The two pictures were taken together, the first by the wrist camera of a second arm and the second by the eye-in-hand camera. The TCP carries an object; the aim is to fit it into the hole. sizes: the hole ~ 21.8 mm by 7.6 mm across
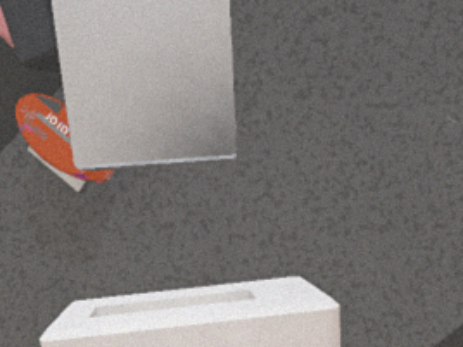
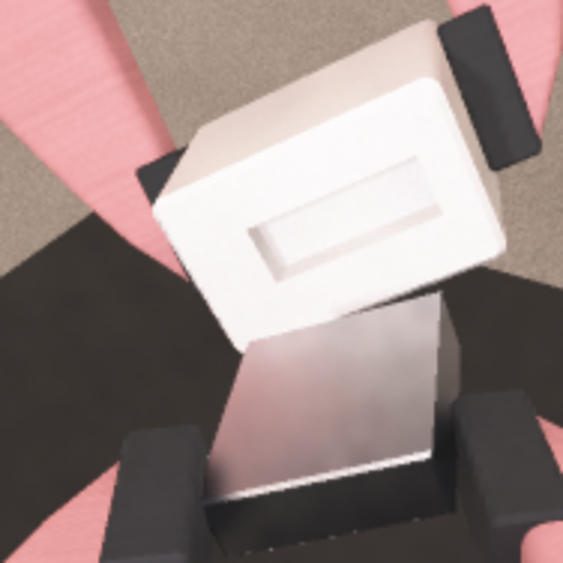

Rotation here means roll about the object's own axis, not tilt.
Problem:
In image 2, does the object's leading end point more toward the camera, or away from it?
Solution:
Away

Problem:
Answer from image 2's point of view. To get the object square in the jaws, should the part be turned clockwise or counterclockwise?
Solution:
Clockwise
